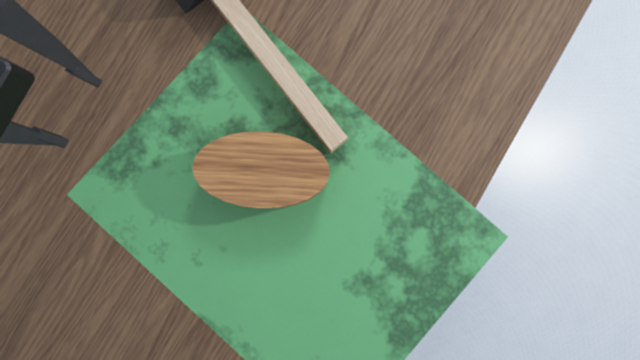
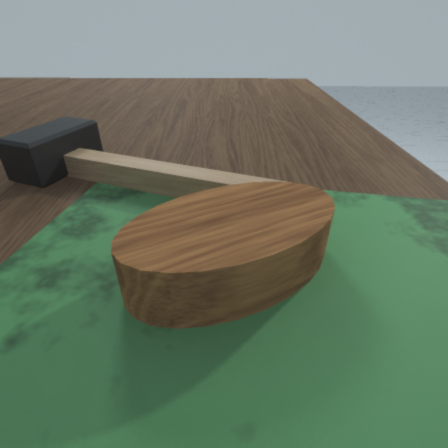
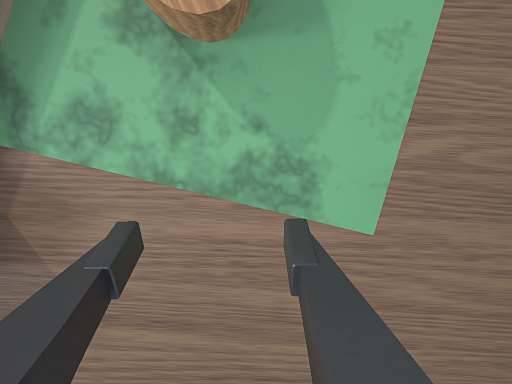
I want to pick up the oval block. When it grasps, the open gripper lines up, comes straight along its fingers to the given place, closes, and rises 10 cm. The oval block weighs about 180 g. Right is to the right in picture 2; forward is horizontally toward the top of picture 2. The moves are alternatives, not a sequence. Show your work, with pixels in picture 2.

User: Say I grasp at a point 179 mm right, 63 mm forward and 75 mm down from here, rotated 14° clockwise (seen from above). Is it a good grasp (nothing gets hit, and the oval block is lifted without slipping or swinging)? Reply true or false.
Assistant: Open fingertips: [263, 261] and [268, 217]
Their height above the table: 7 mm
Way in: a finger hits the oval block at [236, 218].
Answer: false

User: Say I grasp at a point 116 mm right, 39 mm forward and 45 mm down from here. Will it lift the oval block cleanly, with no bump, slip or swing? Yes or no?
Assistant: Open fingertips: [167, 197] and [159, 247]
Their height above the table: 37 mm
Way in: a finger hits the oval block at [146, 248].
Answer: No
